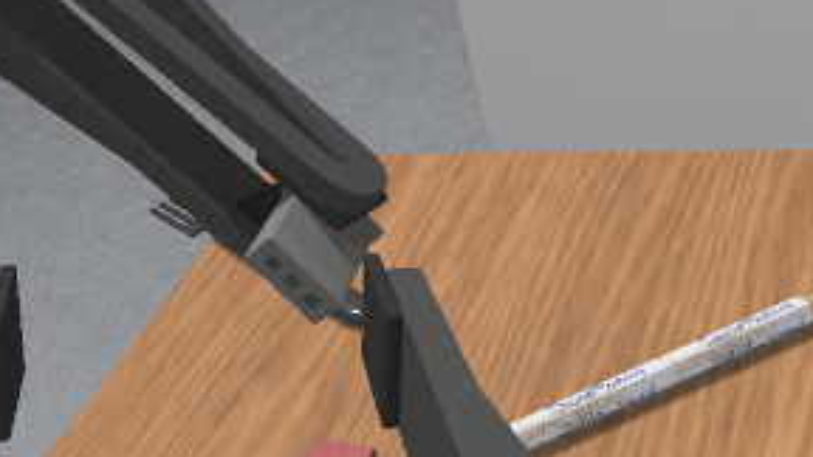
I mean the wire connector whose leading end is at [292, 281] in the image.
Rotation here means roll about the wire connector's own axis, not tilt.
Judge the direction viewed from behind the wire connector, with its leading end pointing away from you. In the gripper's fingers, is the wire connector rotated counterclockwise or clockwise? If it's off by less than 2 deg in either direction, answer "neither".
Counterclockwise
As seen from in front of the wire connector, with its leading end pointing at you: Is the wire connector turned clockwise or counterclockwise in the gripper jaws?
Clockwise
